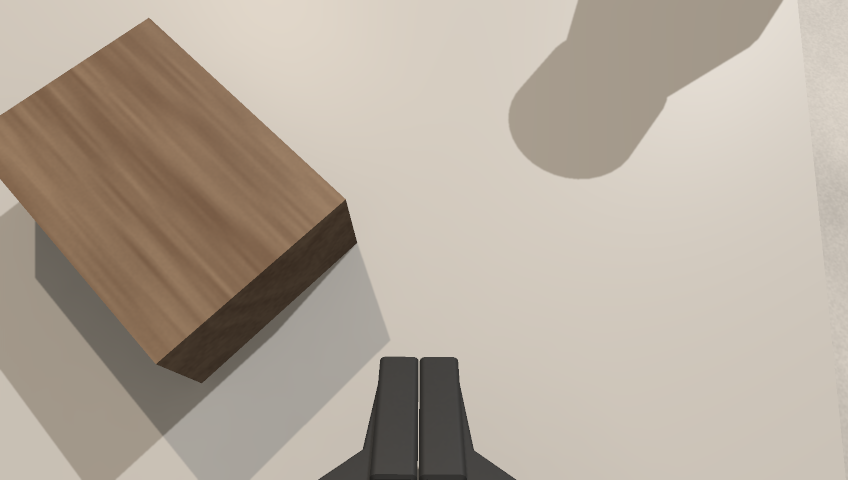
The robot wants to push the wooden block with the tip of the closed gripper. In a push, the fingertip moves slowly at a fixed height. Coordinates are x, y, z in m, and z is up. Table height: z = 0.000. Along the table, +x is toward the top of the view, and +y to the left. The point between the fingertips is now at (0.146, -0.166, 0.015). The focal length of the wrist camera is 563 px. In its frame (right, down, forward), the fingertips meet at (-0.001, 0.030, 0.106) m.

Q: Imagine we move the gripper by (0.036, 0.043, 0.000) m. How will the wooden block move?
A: It slides along with almost no turn.

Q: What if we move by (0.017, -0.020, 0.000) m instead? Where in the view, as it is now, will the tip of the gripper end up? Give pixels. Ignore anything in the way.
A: (517, 313)

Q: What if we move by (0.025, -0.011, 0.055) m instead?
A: (512, 119)
